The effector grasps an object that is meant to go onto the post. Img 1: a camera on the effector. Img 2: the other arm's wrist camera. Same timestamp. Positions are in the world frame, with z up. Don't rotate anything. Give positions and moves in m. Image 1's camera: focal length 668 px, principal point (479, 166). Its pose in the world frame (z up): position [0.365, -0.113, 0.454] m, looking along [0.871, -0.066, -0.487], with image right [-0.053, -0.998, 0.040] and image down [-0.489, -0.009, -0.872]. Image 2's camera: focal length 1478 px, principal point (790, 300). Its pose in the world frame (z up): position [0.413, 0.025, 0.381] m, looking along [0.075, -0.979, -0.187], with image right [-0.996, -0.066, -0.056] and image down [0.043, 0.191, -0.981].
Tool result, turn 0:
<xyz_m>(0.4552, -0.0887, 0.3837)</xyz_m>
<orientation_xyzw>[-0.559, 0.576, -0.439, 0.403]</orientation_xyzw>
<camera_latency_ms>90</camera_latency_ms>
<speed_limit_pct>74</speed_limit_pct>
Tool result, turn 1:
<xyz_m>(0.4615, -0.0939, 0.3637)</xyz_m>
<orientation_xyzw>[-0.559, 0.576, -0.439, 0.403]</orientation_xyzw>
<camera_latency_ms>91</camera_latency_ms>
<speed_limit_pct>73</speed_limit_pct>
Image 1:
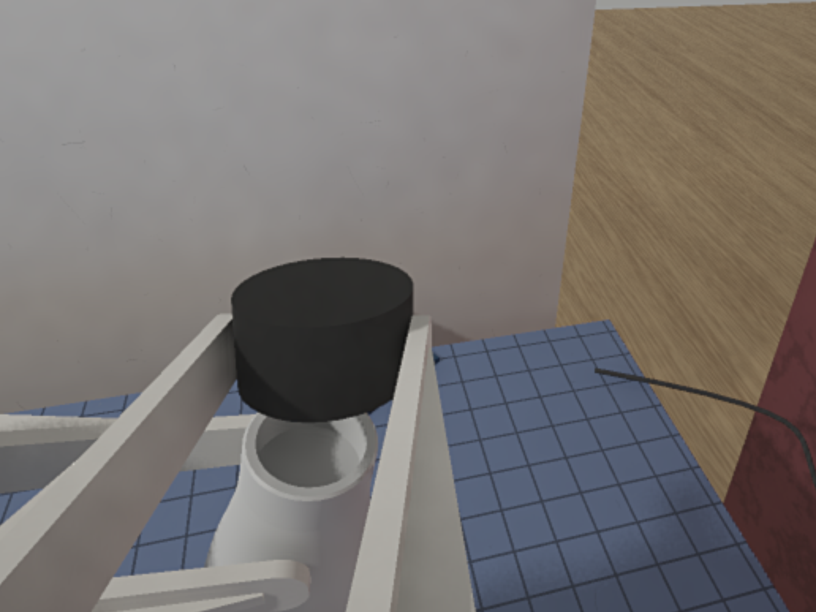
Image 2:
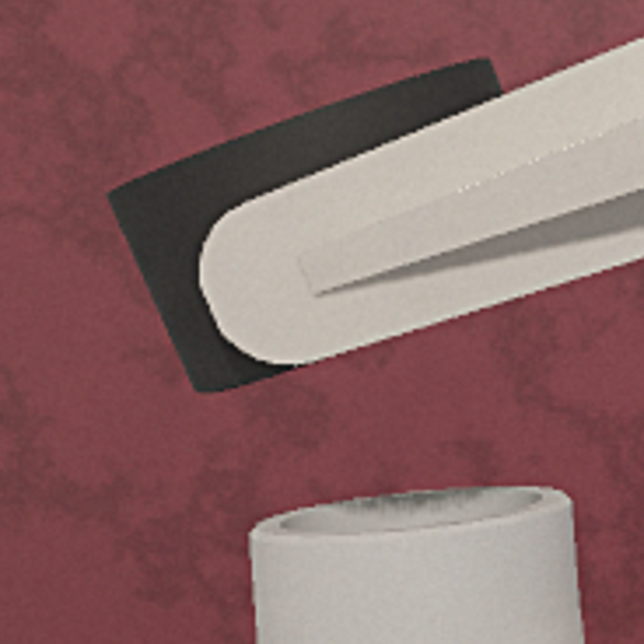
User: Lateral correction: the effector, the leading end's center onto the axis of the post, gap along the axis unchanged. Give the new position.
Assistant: (0.4599, -0.0929, 0.3639)
